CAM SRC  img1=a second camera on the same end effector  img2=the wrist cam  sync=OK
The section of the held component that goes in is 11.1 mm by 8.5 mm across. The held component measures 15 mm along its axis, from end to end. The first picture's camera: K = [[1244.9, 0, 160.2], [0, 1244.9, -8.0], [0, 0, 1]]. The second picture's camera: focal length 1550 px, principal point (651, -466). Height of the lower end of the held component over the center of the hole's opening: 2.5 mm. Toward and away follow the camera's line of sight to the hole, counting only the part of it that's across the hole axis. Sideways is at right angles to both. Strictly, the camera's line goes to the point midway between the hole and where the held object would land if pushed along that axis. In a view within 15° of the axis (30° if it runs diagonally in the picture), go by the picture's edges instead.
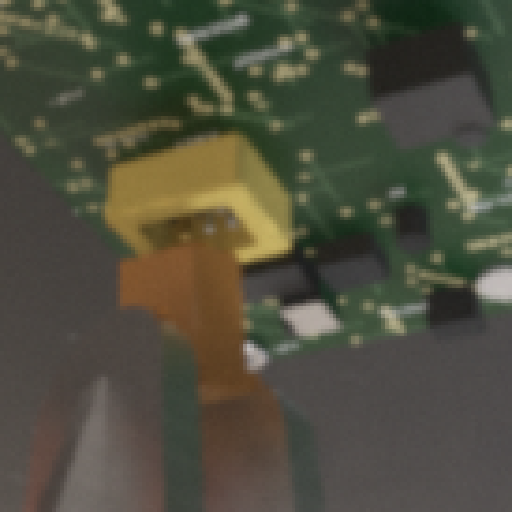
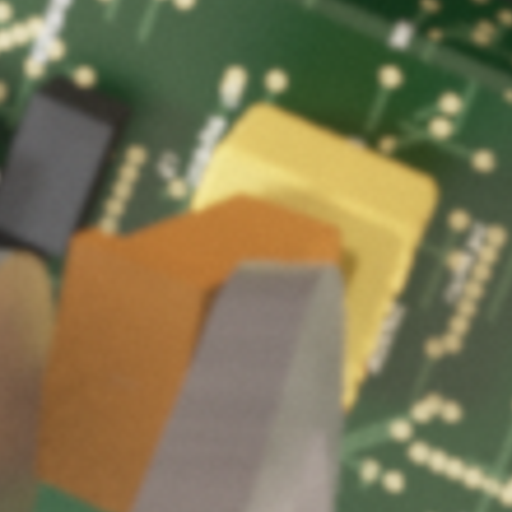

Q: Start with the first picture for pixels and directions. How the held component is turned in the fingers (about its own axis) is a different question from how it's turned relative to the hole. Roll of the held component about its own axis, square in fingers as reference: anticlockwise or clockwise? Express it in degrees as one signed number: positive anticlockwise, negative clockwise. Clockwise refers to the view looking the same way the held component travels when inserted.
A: -9
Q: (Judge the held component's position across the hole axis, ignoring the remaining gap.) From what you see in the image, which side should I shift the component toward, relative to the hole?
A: The right
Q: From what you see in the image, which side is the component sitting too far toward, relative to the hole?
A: The left
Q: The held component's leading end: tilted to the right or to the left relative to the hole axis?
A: left
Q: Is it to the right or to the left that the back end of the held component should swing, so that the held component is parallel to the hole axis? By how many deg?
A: left, 6°
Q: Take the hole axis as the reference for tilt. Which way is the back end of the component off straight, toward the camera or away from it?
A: Away from the camera, by 18°.
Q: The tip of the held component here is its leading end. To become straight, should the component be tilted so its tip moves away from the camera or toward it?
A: It should be tilted so its tip moves away from the camera.
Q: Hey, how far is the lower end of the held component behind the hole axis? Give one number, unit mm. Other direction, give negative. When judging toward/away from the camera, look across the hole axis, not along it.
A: 1
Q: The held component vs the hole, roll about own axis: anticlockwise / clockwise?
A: anticlockwise
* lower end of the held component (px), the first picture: (178, 257)
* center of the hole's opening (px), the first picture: (198, 235)
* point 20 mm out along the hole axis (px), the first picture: (191, 406)
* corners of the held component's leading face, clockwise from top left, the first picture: (115, 261), (191, 240), (242, 253), (166, 273)
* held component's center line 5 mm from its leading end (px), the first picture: (181, 303)
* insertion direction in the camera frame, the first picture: [0.06, -0.71, 0.70]
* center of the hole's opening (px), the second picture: (269, 304)
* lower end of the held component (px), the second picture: (273, 296)
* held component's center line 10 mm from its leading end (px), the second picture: (170, 351)
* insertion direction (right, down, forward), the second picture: [0.09, -0.03, 1.00]
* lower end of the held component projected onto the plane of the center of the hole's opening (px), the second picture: (286, 276)
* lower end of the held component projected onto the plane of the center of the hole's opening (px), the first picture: (179, 238)
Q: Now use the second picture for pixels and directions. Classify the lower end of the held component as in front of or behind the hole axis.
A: in front
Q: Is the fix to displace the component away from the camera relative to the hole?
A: Yes
